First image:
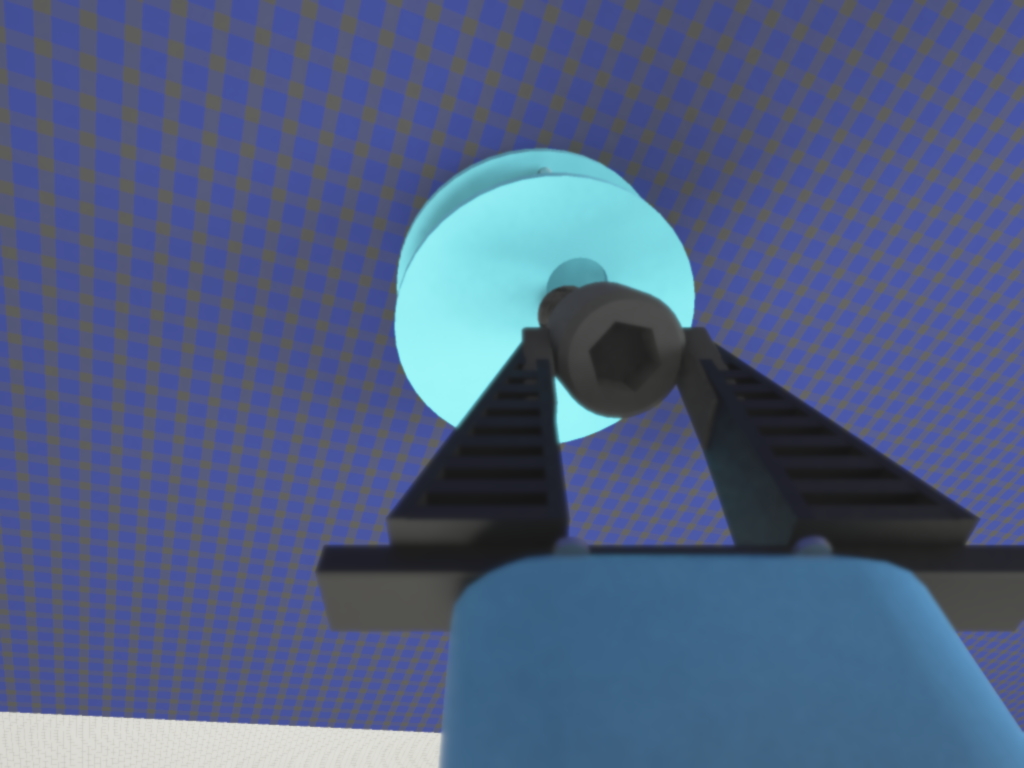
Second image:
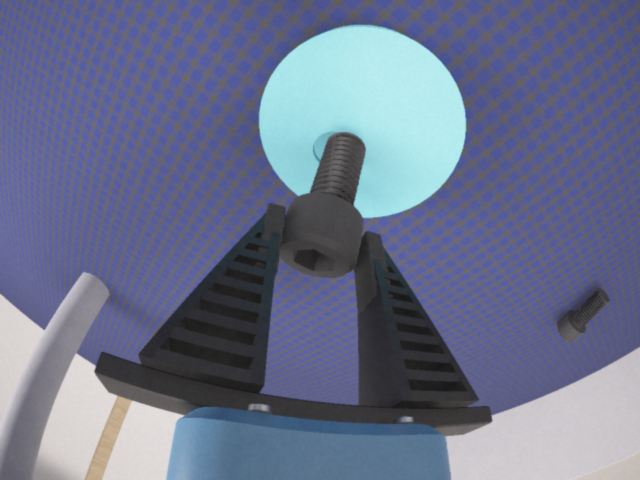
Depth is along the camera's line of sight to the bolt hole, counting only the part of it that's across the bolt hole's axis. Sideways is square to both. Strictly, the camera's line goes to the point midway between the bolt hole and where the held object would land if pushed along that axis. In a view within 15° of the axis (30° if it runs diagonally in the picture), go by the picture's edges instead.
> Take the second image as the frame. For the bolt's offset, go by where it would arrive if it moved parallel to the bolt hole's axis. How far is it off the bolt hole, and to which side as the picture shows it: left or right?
6.1 mm to the right

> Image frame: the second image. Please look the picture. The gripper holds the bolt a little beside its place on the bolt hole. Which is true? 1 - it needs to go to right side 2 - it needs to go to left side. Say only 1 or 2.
2

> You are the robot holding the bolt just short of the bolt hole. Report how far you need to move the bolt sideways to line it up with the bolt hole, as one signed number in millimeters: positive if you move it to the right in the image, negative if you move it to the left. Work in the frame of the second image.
-6.1 mm

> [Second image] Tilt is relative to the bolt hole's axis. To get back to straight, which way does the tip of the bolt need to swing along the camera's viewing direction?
Away from the camera

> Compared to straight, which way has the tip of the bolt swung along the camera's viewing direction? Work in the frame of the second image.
Toward the camera

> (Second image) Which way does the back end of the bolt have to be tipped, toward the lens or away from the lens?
Toward the lens

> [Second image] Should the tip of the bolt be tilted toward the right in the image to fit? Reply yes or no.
no

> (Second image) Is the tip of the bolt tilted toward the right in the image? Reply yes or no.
yes

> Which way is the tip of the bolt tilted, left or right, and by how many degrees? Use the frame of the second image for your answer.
Right, 4 degrees

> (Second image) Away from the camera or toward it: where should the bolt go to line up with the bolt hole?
Away from it

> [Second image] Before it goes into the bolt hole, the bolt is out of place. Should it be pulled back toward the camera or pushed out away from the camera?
Pushed out

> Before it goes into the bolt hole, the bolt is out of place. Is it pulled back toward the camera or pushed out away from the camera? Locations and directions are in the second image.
Pulled back
